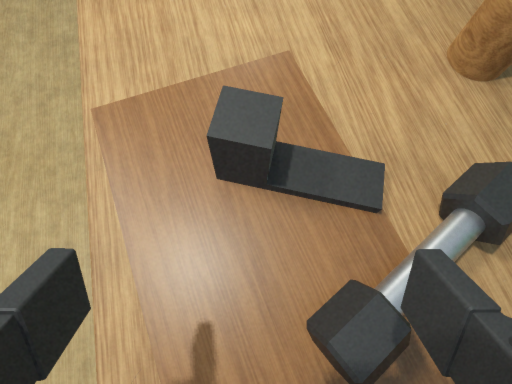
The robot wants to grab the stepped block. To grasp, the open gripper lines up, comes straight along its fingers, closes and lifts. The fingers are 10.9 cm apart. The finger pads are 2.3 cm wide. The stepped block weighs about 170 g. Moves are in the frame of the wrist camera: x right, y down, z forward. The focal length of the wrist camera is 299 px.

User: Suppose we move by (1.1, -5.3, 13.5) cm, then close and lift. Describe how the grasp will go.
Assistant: It's held firmly, and lifts cleanly.

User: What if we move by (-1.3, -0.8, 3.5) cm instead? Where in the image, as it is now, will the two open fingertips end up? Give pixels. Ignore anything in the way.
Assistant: (100, 238) and (340, 239)

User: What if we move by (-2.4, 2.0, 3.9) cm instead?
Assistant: (79, 298) and (313, 298)
